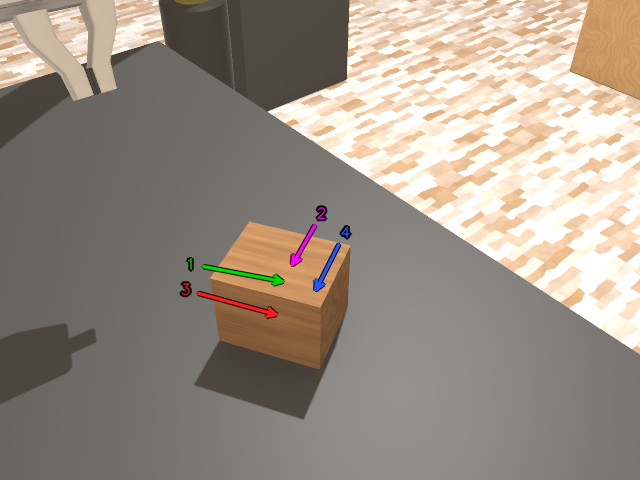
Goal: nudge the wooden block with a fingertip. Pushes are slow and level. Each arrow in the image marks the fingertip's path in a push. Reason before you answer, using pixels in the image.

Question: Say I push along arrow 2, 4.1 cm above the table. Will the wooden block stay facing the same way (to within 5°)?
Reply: Center of mass: (283, 293)
Path: (314, 225) to (292, 264)
The line of the push goes through the center of mass.
That leaves almost no lever to turn it.
Answer: Yes.
